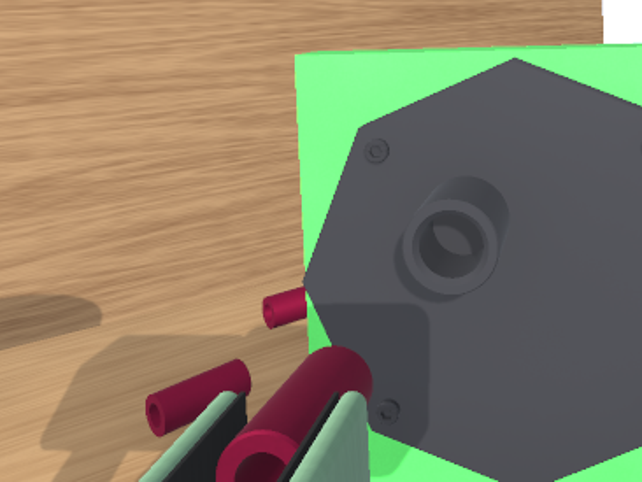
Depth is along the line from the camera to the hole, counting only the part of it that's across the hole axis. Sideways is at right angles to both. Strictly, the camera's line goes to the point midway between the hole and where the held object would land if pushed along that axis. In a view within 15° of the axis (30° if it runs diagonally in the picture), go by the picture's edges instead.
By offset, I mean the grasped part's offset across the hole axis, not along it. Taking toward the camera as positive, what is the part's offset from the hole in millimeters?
-17 mm
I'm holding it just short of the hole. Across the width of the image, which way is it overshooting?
To the left.
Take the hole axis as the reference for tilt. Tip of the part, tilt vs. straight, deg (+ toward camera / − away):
-4°
